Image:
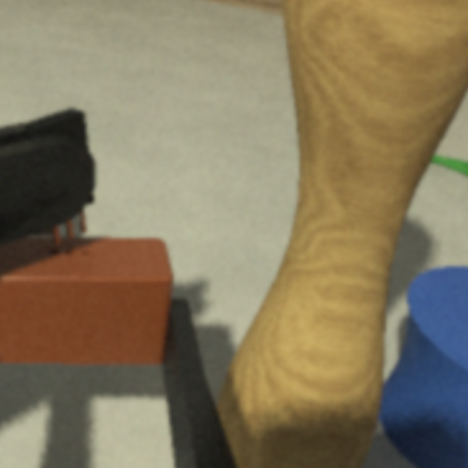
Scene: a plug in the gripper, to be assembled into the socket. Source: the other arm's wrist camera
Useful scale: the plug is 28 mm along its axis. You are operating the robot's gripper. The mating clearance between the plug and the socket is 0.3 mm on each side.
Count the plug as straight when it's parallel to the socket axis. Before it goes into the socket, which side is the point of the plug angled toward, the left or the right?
It's angled toward the right.

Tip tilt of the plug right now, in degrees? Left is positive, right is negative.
-6.7°

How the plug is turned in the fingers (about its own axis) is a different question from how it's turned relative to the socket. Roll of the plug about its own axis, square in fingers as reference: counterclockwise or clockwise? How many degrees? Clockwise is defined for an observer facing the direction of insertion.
Can't tell exactly from this view: somewhere between 15.0° clockwise and 17.0° counterclockwise. A closer look or another angle would help.

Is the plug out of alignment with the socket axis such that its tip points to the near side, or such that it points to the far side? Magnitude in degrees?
0.3° to the near side

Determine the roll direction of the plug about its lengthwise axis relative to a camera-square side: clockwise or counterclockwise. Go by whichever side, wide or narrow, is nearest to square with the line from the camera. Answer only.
Counterclockwise

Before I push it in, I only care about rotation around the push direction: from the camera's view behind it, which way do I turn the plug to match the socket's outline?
Clockwise

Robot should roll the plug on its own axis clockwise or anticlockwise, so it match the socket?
clockwise

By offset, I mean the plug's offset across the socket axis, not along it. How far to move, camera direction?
2.4 mm toward the camera.

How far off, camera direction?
2.4 mm too far from the camera.

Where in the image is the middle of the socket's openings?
(70, 252)

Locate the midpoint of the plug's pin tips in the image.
(70, 237)

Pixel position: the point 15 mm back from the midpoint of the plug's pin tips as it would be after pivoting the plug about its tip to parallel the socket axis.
(71, 174)

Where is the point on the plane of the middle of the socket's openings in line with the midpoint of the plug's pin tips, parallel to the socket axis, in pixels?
(70, 246)
